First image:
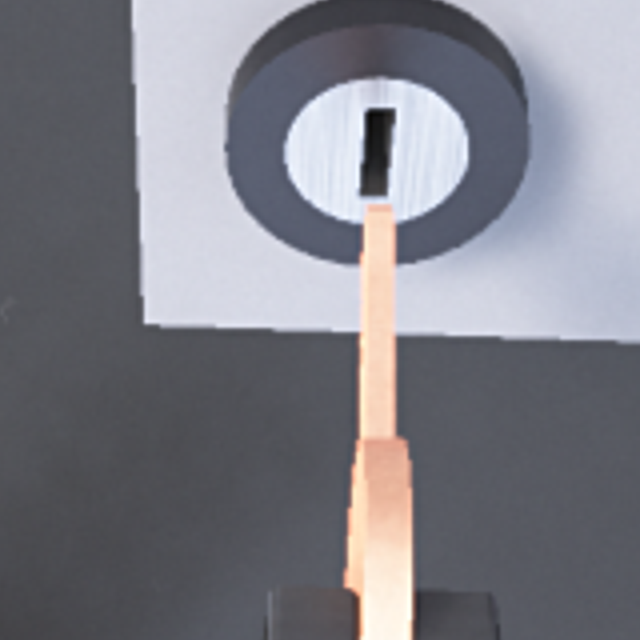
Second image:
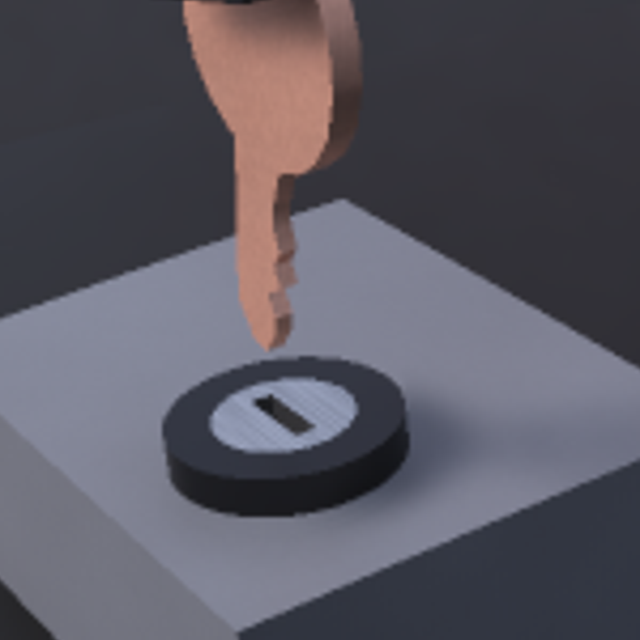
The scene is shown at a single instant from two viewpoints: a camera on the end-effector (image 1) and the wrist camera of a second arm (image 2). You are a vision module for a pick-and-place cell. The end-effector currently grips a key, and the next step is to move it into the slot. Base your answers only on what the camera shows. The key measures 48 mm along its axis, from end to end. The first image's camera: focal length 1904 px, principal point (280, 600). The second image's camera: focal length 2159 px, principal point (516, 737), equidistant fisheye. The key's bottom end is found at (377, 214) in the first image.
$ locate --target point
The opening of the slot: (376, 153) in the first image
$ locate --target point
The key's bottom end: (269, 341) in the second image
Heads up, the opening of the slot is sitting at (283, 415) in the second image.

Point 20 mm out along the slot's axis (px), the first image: (380, 332)
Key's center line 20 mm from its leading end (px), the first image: (375, 441)
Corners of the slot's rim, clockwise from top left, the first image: (365, 107), (396, 108), (388, 198), (358, 197)
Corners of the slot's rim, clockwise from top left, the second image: (250, 402), (271, 394), (317, 428), (295, 436)
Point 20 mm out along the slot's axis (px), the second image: (260, 232)
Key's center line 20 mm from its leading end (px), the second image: (267, 169)
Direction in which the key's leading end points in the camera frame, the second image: [-0.06, 0.66, 0.75]
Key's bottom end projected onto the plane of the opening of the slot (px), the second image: (278, 412)
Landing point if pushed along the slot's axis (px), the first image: (376, 146)

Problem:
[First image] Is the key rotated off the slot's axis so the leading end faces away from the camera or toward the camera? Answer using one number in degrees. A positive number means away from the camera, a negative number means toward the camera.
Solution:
-12

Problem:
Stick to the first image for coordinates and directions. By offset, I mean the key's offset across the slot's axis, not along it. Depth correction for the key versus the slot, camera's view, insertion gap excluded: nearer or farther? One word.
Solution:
farther

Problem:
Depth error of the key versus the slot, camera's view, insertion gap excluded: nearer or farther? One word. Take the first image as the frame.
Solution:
nearer
